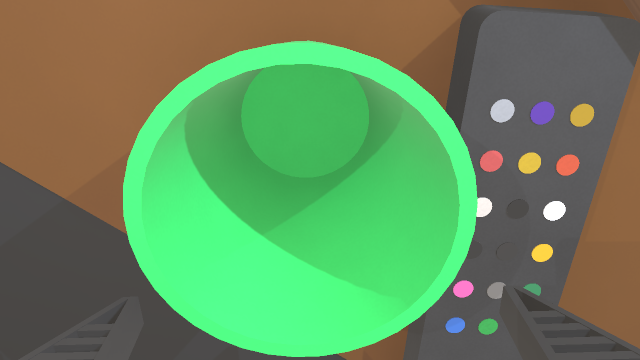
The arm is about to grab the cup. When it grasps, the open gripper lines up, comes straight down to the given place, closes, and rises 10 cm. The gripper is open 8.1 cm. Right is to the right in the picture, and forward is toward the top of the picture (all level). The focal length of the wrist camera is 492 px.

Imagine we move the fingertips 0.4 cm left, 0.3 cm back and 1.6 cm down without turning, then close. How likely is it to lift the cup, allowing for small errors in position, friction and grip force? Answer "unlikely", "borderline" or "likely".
unlikely

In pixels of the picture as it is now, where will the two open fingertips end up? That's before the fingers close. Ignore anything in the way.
(145, 280) and (461, 270)

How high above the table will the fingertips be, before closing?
5.3 cm

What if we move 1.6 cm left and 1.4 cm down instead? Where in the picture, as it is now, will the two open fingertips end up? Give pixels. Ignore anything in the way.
(95, 275) and (420, 265)

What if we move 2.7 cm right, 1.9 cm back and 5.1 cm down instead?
(277, 255) and (517, 247)
